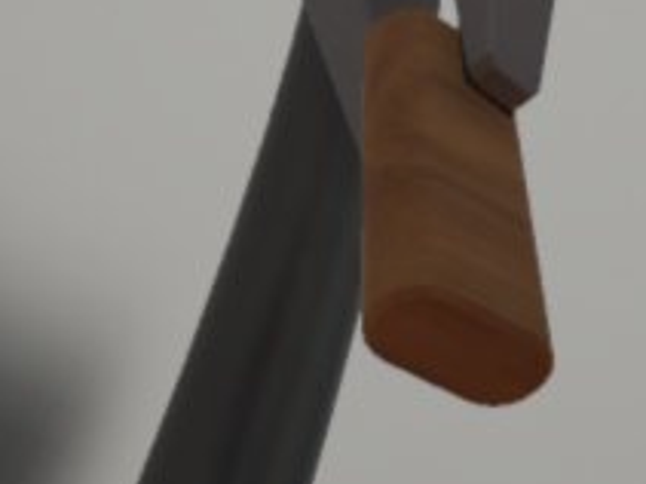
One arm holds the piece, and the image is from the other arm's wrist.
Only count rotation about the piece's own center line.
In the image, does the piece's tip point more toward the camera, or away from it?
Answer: Toward
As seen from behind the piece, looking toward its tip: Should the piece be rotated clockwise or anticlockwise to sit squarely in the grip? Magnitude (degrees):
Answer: Anticlockwise, 7 degrees
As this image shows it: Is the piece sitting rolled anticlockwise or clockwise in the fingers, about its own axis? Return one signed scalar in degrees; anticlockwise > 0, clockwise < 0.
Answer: 7
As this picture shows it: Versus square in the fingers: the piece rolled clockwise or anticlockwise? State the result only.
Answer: Anticlockwise
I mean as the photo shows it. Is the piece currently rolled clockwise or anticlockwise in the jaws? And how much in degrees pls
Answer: Anticlockwise, 7 degrees
